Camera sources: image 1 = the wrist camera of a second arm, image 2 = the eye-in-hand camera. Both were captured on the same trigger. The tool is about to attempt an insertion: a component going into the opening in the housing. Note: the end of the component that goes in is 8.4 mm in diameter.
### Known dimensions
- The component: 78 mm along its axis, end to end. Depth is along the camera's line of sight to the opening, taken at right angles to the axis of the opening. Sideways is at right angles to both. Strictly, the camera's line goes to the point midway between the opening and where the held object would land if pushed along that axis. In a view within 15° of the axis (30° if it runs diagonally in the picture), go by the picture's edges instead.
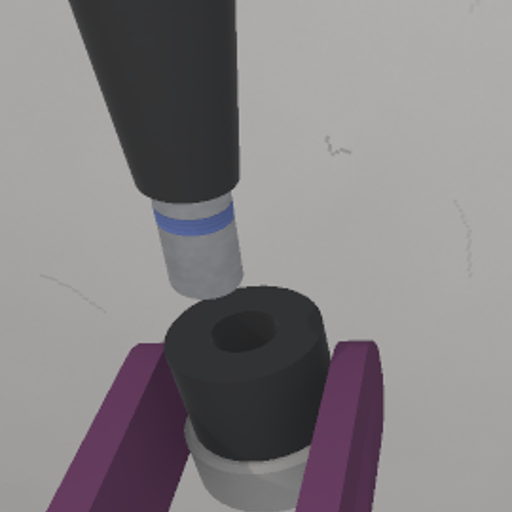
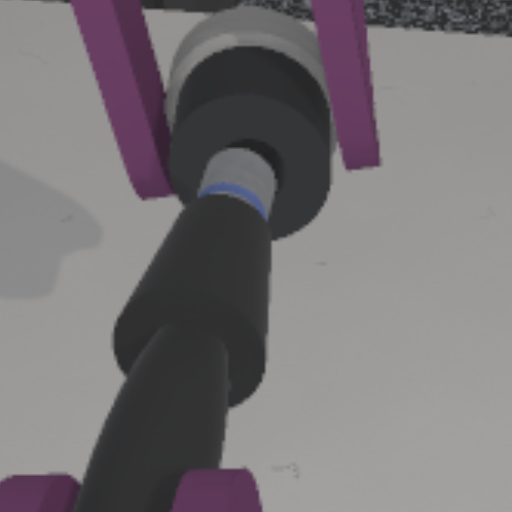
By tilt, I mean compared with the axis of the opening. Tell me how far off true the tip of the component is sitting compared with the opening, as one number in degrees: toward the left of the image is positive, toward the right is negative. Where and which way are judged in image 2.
-6°

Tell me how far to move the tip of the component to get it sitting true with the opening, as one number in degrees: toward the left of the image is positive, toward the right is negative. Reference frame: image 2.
6°

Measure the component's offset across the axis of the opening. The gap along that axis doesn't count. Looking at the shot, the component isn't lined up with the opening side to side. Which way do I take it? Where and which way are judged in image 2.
Right

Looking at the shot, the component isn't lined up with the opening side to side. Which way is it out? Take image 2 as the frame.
Left

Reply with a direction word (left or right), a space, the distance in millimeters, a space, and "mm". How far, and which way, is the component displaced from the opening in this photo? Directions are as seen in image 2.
left 1.1 mm

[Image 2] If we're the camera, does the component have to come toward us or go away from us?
away from us

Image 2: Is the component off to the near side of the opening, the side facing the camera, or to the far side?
near
